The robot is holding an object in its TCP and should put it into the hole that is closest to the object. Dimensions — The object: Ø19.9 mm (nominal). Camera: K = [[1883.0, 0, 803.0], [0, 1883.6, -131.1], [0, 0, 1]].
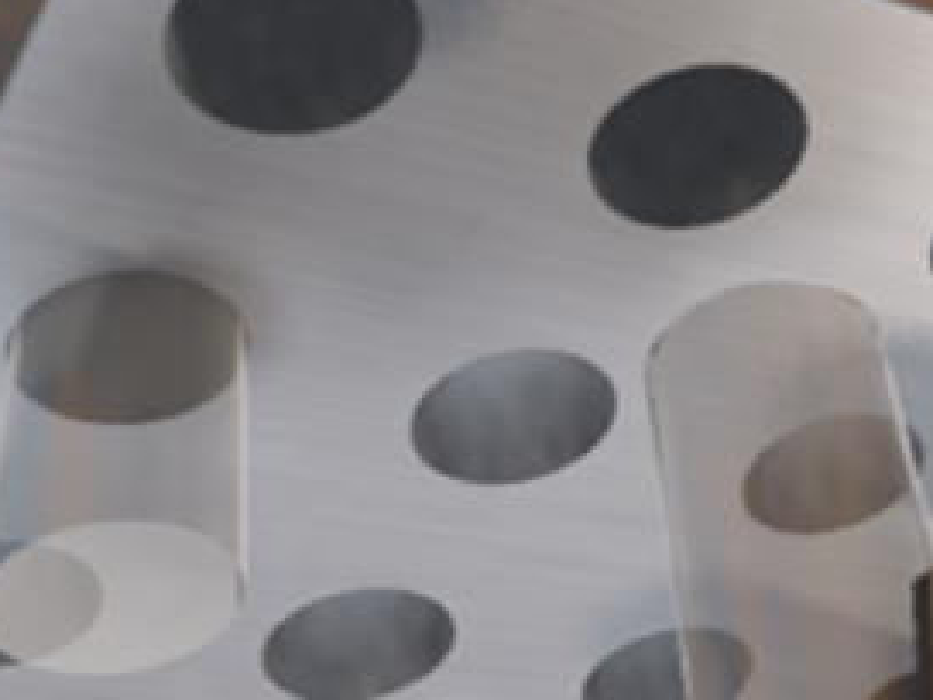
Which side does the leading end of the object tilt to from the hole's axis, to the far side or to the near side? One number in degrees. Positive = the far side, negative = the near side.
-2
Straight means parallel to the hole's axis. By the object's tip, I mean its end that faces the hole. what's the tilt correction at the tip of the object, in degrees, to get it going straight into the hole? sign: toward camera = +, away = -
-2°
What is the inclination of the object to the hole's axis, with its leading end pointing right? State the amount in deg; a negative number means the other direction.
4
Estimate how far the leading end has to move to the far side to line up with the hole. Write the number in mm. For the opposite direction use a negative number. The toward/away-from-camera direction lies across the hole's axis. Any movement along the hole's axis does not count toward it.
-4.0
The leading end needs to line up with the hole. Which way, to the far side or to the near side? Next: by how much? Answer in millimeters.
Near side, 4.0 mm
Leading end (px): (761, 350)
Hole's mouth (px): (699, 149)
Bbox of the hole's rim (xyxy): [586, 63, 808, 229]
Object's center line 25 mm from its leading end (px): (815, 629)
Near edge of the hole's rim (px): (677, 69)
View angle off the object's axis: 54 degrees
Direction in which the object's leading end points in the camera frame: [-0.18, -0.62, 0.76]
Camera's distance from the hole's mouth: 17.3 cm
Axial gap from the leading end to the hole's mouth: 20.5 mm
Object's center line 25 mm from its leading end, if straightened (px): (835, 615)
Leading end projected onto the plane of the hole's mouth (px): (714, 176)
